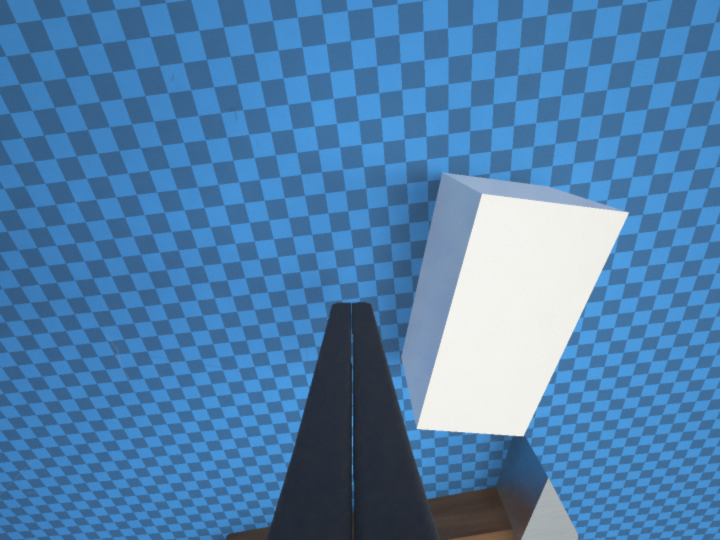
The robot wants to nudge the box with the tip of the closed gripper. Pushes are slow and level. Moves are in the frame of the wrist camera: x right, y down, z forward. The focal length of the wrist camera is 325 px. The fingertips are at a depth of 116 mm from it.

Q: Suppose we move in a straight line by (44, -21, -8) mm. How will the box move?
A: It slides, and turns clockwise by about 20° (seen from above).

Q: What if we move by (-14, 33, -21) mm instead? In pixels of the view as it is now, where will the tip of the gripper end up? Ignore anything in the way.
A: (301, 428)

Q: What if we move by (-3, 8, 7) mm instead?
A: (344, 324)
